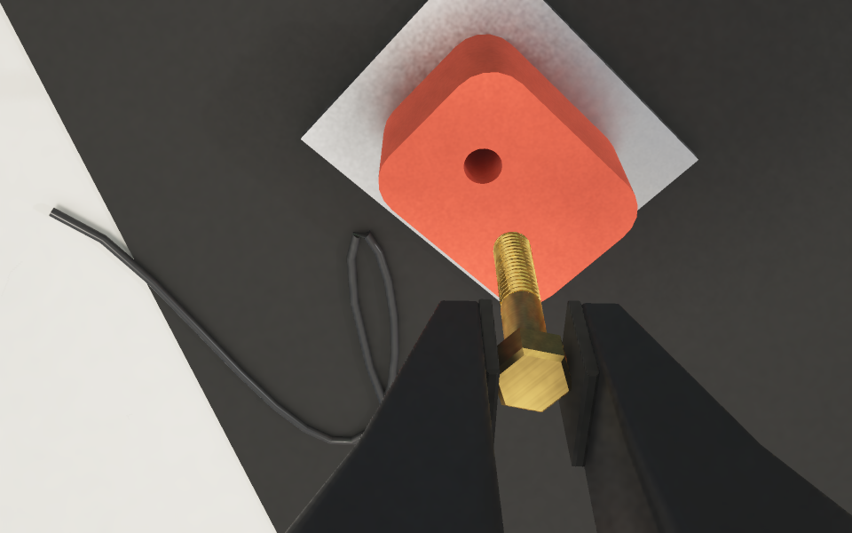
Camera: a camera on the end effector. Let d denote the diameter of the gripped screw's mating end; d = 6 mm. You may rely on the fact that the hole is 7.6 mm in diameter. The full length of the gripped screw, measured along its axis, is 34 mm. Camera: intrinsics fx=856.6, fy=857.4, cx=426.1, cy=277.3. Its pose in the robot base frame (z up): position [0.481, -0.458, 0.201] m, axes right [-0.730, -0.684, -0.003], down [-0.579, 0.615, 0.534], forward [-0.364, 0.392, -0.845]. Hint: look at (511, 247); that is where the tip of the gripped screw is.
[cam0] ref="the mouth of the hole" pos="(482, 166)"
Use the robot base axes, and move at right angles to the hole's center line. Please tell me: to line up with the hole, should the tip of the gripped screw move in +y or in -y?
+y
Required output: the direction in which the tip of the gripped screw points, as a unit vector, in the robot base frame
[0.00, 0.00, -1.00]
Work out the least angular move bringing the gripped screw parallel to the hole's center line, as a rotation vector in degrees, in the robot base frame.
[0, 0, 0]
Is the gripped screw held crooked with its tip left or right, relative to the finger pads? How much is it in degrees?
0.1° right
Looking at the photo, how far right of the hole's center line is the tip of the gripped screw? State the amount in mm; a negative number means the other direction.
3.0
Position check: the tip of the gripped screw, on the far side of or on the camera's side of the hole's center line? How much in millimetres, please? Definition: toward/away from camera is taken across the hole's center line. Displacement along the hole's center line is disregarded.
2.6 mm to the camera's side
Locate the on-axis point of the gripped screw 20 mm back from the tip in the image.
(523, 319)
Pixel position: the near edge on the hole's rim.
(480, 148)
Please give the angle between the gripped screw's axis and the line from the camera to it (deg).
30.7
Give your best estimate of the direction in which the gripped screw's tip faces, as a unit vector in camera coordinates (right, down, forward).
[0.01, -0.53, 0.85]
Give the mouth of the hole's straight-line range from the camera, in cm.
17.0 cm
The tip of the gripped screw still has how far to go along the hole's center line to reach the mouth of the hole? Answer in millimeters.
36.6 mm
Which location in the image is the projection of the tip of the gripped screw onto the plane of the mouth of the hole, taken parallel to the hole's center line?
(496, 152)
